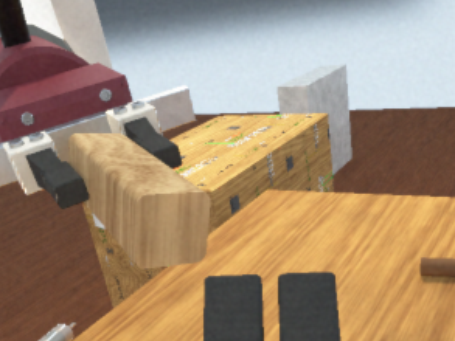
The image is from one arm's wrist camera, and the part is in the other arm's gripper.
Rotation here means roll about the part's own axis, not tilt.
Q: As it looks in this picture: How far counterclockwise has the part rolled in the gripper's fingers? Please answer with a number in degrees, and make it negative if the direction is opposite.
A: -18

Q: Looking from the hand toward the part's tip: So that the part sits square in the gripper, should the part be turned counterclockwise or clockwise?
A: Clockwise

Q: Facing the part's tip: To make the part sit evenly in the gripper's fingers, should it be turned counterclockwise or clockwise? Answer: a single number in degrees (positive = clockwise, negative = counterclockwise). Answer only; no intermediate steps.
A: -18
